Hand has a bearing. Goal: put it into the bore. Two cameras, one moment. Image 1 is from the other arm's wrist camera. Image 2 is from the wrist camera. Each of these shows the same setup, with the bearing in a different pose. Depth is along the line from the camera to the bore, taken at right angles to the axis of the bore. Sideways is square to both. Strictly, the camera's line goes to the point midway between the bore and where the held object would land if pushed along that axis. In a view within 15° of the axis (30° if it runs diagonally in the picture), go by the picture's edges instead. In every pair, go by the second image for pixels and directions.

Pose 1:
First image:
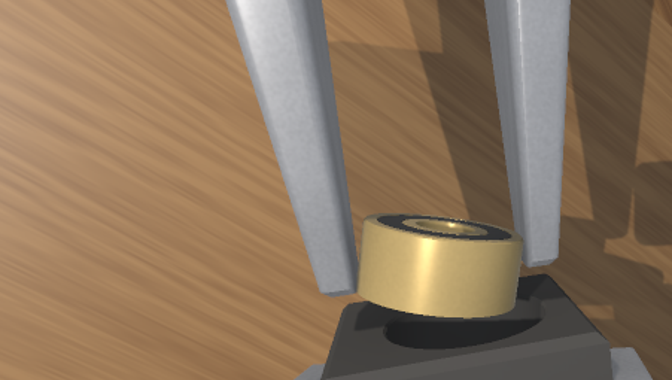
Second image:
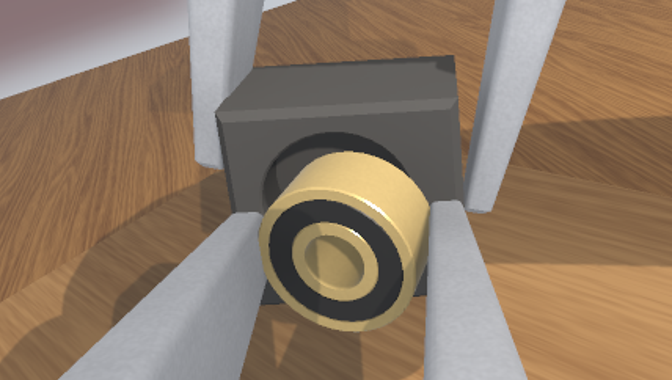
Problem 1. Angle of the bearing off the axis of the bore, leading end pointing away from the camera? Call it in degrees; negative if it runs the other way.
-5
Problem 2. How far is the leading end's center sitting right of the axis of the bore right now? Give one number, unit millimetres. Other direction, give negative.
4.9
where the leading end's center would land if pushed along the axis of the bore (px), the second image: x=362, y=207
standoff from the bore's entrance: 4.9 mm

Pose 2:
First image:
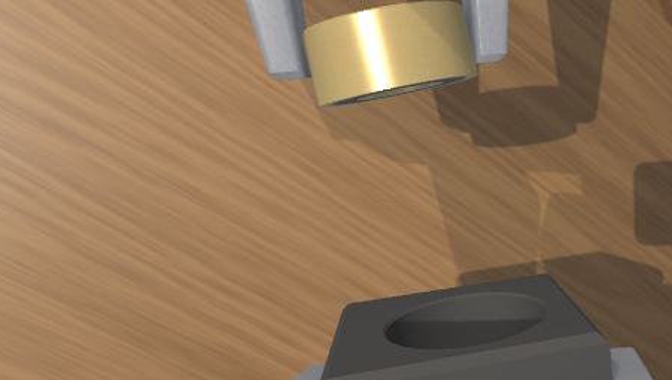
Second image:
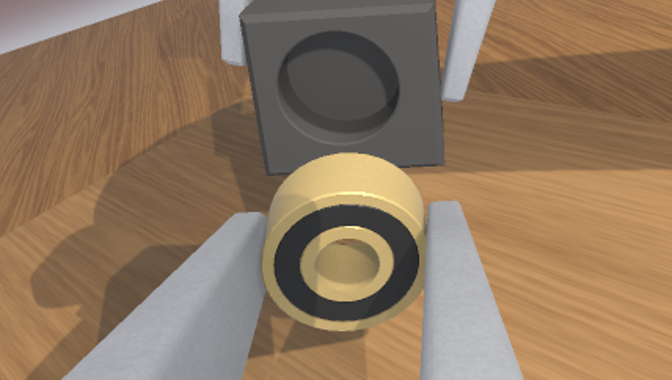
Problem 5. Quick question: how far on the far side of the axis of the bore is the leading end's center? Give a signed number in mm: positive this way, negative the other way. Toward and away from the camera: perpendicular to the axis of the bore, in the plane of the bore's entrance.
5.8
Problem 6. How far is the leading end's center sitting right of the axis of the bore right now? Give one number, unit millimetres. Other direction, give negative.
8.6
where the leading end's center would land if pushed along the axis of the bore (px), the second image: x=367, y=118
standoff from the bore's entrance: 42.2 mm

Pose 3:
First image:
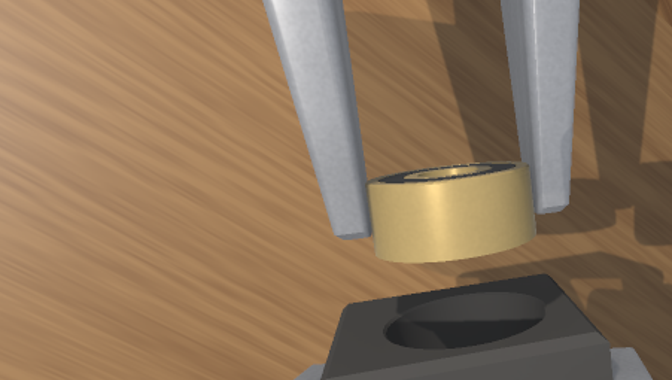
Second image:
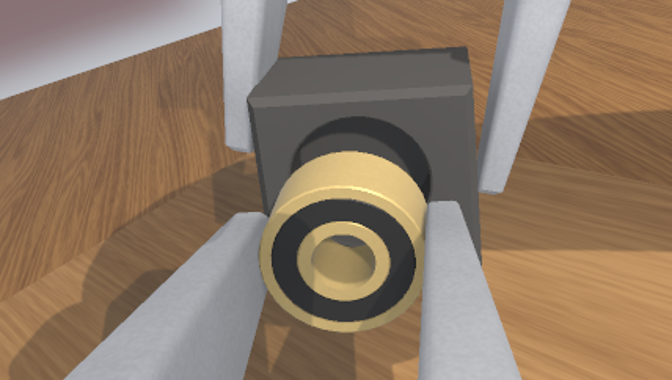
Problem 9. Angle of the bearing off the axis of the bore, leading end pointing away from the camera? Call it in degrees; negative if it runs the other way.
0
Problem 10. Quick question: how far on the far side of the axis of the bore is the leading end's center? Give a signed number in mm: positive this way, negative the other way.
0.0
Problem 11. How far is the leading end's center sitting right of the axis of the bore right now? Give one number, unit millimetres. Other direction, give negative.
0.0
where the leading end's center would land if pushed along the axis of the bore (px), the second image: x=359, y=183
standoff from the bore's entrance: 14.4 mm

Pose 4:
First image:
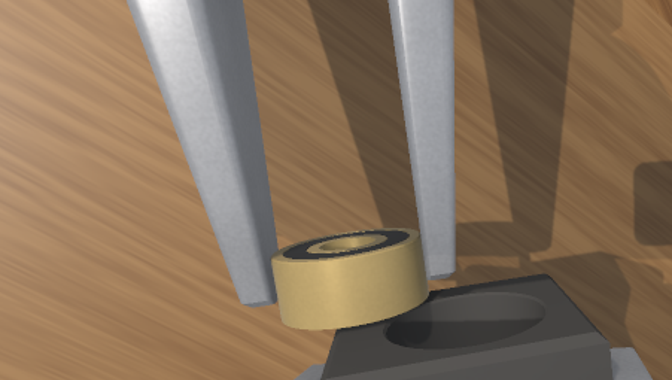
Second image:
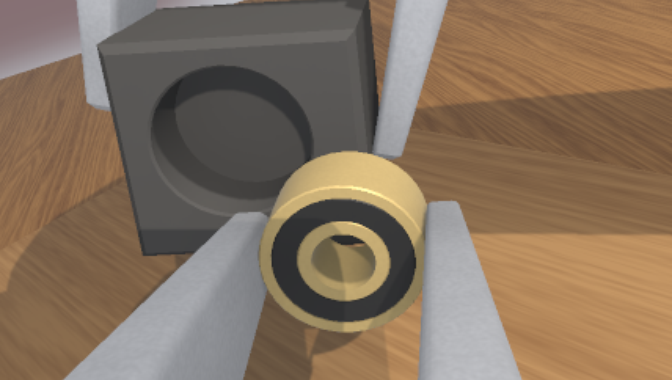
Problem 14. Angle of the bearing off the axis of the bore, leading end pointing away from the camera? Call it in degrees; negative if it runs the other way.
0
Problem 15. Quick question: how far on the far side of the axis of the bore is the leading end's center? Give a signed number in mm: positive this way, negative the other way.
5.8
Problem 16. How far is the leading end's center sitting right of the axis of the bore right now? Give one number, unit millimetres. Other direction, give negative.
26.0
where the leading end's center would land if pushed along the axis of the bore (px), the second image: x=352, y=218
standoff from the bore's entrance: 1.0 mm

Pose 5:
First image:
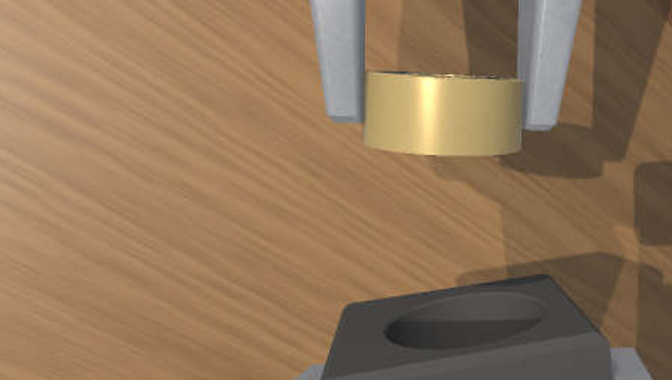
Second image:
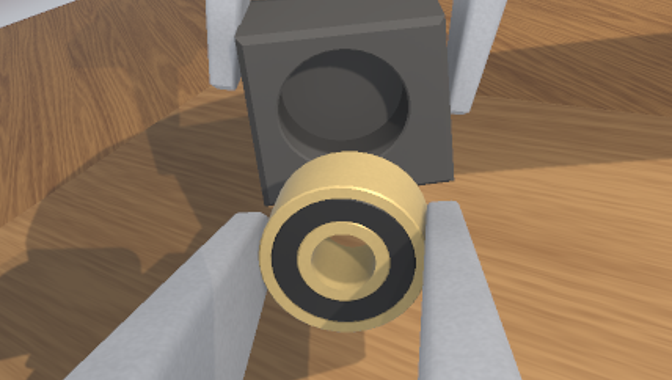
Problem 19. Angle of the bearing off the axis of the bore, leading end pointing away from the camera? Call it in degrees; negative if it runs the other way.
4
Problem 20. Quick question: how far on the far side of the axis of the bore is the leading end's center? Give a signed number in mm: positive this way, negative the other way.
7.2
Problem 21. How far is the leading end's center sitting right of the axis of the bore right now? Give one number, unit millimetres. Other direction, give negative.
0.2
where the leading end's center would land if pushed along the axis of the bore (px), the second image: x=346, y=138
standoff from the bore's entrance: 31.7 mm

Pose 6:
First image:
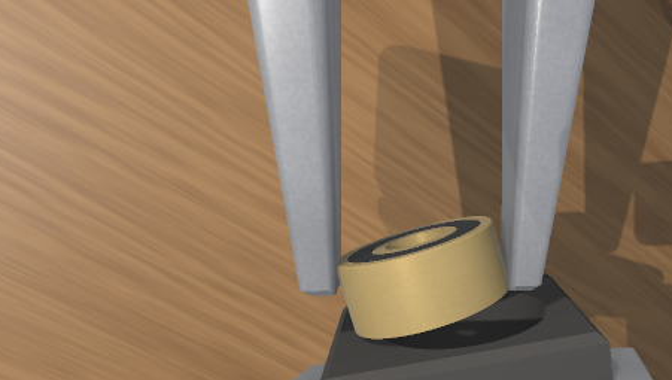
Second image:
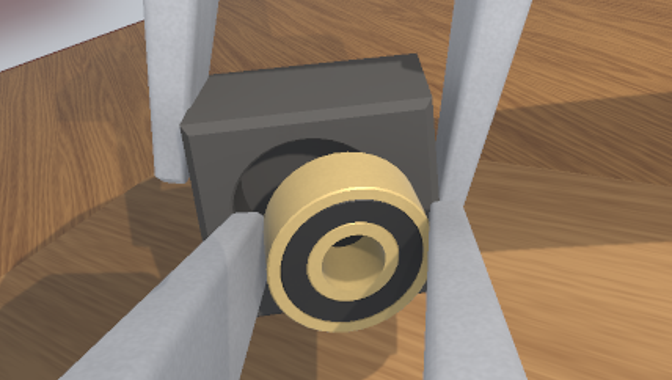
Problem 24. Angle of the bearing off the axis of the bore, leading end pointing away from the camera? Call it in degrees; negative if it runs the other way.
0
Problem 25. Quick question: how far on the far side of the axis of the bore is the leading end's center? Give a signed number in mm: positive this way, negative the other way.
0.6
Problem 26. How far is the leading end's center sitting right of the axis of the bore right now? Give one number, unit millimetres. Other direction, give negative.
5.7
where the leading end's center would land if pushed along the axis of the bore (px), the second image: x=342, y=213
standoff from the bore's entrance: 3.0 mm
